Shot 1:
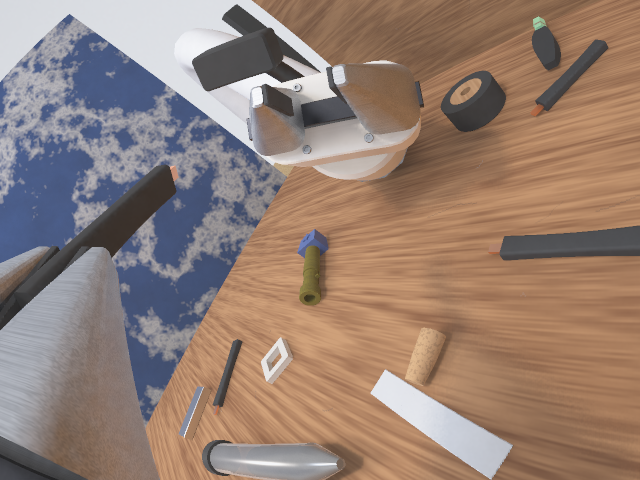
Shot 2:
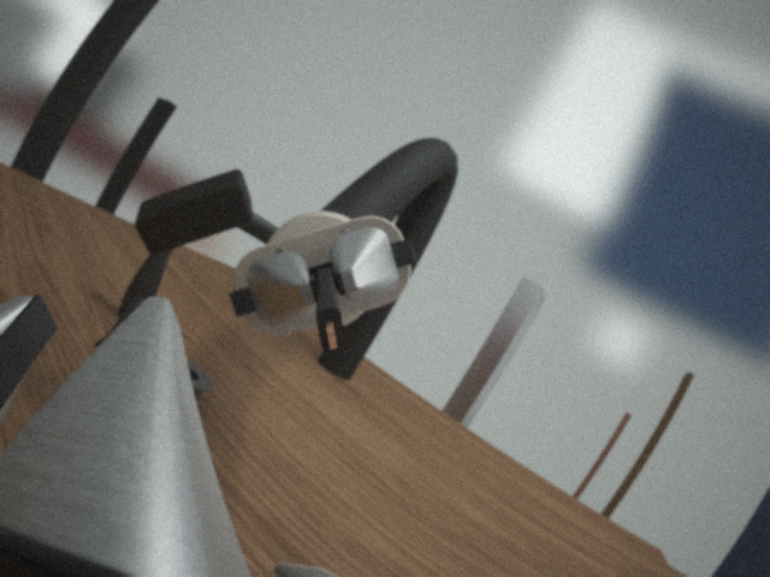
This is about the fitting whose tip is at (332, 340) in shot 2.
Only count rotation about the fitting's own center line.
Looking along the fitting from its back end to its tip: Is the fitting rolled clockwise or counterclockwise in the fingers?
Counterclockwise

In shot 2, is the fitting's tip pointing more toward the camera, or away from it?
Toward
